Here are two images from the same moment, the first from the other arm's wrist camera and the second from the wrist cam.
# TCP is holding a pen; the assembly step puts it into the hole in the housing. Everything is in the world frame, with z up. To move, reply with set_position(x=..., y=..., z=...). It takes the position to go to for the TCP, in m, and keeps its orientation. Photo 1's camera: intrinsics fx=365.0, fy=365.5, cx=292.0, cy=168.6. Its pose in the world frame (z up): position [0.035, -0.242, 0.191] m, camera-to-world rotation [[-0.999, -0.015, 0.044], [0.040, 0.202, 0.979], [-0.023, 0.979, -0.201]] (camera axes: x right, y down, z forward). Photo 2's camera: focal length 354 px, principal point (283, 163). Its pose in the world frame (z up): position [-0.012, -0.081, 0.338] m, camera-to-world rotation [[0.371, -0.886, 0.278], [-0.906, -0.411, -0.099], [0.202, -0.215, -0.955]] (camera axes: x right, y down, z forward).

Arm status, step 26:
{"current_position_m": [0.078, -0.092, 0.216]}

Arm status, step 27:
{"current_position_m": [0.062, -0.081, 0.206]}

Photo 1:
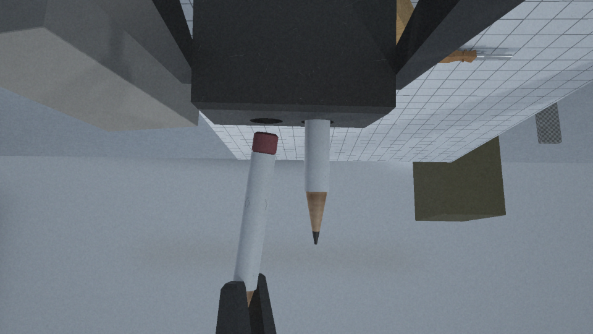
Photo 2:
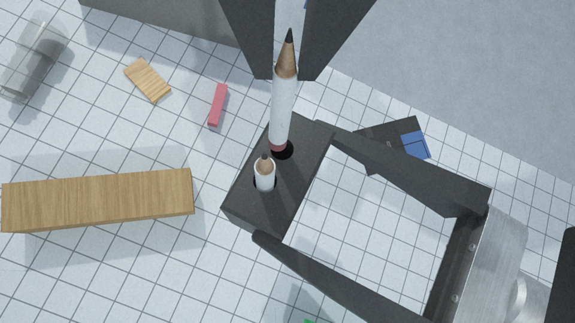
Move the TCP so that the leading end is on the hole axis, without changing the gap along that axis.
set_position(x=0.062, y=-0.084, z=0.207)

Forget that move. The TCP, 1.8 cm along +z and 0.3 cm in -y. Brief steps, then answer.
Now at [0.062, -0.081, 0.206]
Move by [0.000, -0.003, 0.018]
x: 0.062 + 0.000 = 0.062
y: -0.081 - 0.003 = -0.084
z: 0.206 + 0.018 = 0.224
Final answer: set_position(x=0.062, y=-0.084, z=0.224)

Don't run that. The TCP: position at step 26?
[0.078, -0.092, 0.216]

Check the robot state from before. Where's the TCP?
[0.062, -0.081, 0.206]
